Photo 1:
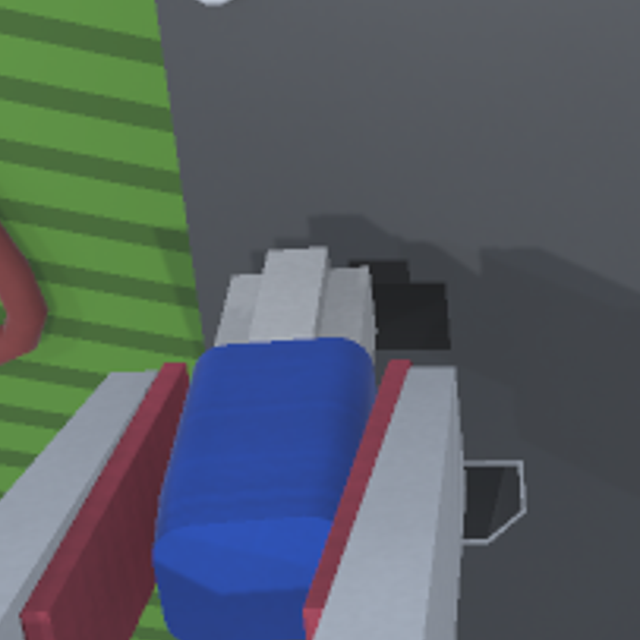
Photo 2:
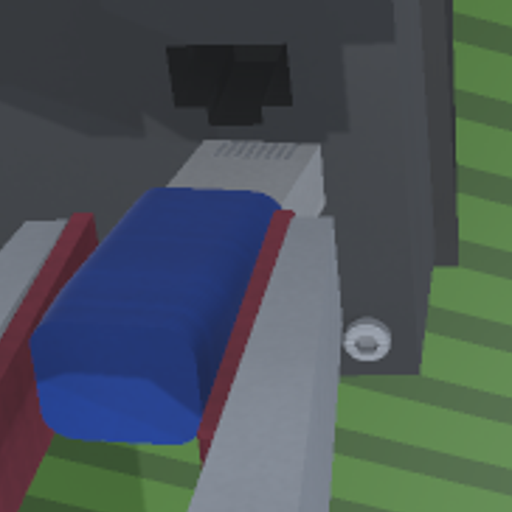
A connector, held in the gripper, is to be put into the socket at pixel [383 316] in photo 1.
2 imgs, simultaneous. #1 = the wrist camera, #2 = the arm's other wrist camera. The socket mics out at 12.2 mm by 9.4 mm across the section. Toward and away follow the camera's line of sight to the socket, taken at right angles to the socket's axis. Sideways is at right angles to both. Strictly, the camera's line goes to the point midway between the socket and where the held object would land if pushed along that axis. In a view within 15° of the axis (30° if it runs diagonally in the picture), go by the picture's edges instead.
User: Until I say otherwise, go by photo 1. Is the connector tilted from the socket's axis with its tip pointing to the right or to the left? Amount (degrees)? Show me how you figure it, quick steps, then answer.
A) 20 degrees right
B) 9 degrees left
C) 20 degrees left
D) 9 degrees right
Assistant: Tip at (305, 302)
30 mm back along its center line: (269, 510)
If it were straight, that would be at (209, 482)
The difference has a component of 66.2 px to the right
At about 14.06 px/mm, that's 66.2 / 14.06 = 4.7 mm
Its rear end leans asin(4.7 / 30) = 9° that way, so its tip points to the left
=> B
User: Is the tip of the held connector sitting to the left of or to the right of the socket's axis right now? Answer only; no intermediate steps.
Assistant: left
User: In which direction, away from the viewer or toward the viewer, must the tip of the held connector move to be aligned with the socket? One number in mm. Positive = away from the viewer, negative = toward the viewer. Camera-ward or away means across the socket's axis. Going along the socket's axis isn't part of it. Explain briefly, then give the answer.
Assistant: Photo 1: tip at (305, 302), socket at (383, 316)
Photo 2: tip at (266, 171), socket at (230, 76)
Let g be the gap along the axis, d the offset away from photo 1's camera, and s the offset to the right in photo 1
s ≈ -6.8 mm
In photo 1 it looks 1.4 mm out along the axis: 0.48 g + 0.88 d + 0.04 s = 1.4
In photo 2 it looks 7.5 mm out along the axis: 0.49 g - 0.87 d - 0.04 s = 7.5
Solving: g = 9.2 mm, d = -3.1 mm
=> 3.1
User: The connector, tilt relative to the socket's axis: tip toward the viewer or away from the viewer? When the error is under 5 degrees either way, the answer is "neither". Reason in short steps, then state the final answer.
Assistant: If it were straight, the connector would be seen about 29° from end-on
It's seen about 31° from end-on
Its rear end leans 31 - 29 = 2° away from the viewer, so its tip points toward the viewer
=> neither
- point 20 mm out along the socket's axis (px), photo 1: (337, 422)
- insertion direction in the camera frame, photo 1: [-0.01, -0.39, 0.92]
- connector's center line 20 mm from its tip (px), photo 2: (197, 269)
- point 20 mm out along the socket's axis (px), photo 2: (189, 176)
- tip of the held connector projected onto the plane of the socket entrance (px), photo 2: (280, 126)
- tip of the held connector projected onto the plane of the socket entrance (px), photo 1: (328, 259)
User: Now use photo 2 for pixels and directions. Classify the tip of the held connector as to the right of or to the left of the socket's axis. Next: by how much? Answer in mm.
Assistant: 6.5 mm right
